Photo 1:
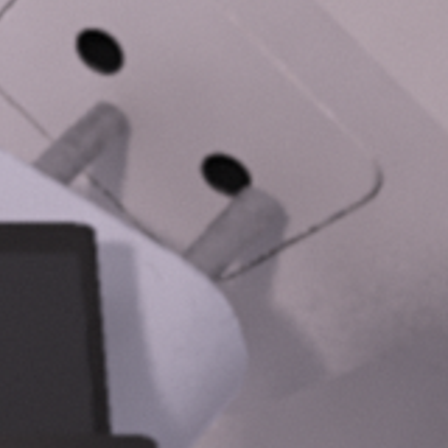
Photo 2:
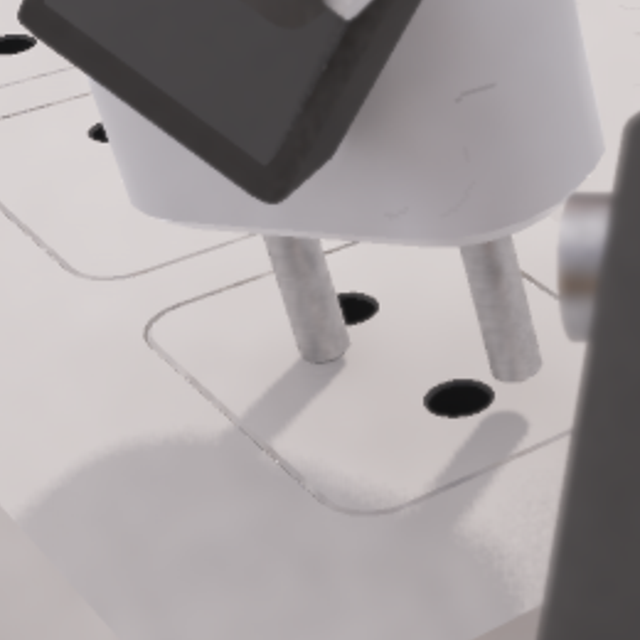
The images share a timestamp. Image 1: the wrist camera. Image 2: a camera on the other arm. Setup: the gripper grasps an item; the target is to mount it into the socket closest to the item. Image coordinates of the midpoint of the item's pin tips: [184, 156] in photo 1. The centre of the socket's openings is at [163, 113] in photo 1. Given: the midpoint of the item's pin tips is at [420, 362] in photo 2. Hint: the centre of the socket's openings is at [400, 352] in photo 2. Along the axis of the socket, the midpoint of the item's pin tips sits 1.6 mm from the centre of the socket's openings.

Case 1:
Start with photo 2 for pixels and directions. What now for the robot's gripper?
Swing the item's back end 8° right, pivoting on its tip. Twist it 29° clockwise, as seen from its back end. Shift the item 2 mm left and 5 mm away from the camera. Then slide it straight in.
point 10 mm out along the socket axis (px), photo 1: [118, 169]
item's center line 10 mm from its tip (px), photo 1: [129, 212]
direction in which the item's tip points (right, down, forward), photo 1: [0.66, -0.61, 0.44]
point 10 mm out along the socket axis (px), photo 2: [389, 254]
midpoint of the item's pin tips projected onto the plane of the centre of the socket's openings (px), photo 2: [422, 378]
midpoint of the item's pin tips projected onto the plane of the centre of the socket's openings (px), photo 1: [191, 148]
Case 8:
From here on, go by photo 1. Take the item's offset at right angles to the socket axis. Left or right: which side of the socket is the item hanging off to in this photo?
right
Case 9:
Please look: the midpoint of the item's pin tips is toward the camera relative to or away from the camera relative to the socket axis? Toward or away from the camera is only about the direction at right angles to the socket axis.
away
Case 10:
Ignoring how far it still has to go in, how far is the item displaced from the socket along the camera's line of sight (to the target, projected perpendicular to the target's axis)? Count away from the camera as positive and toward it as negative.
+2 mm
